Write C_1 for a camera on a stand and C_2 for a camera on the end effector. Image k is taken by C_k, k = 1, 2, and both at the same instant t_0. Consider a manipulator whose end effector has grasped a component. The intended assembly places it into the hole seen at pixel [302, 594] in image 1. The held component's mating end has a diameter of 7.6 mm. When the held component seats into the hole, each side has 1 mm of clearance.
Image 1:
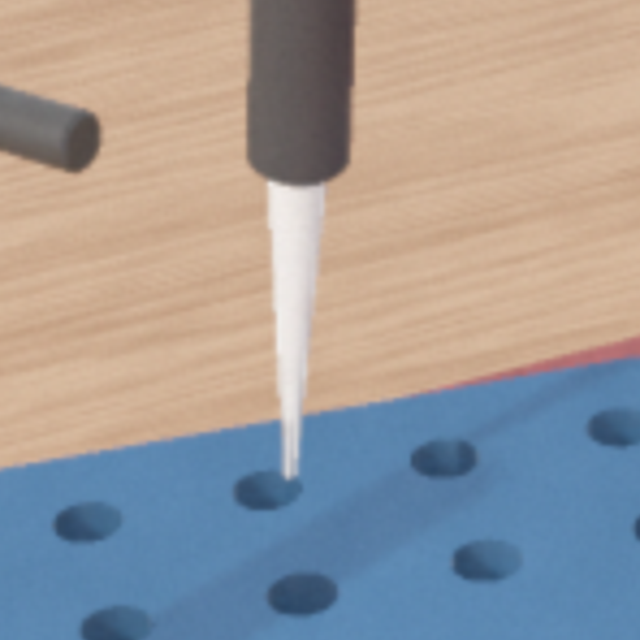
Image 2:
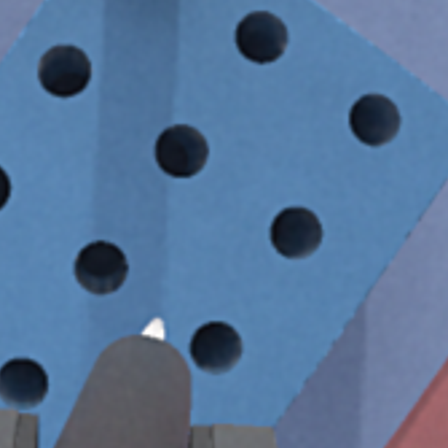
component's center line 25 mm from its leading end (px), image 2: (150, 350)
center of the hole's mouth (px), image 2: (100, 267)
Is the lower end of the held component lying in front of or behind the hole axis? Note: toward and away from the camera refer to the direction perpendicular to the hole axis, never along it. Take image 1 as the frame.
behind
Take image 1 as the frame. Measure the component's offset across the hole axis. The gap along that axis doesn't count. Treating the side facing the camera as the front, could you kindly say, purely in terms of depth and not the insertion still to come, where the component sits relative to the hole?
Behind it
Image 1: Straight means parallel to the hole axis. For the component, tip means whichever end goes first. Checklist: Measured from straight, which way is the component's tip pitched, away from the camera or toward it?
The tip is pitched 2° away from the camera.
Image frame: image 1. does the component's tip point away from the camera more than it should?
yes
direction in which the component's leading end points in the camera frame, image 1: [-0.01, 0.81, 0.58]
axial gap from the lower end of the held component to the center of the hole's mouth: 10 mm
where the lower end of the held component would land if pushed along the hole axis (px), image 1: (296, 538)
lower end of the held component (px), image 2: (157, 322)
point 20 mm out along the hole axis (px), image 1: (290, 469)
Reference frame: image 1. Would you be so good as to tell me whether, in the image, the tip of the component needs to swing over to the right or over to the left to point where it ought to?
It needs to swing 6° over to the right.
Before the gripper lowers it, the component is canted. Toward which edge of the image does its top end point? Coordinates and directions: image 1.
Right
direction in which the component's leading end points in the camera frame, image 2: [0.07, -0.24, 0.97]
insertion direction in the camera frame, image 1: [0.09, 0.82, 0.56]
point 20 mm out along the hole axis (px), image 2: (100, 275)
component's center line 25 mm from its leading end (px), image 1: (294, 317)
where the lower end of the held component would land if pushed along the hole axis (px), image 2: (154, 316)
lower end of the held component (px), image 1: (289, 474)
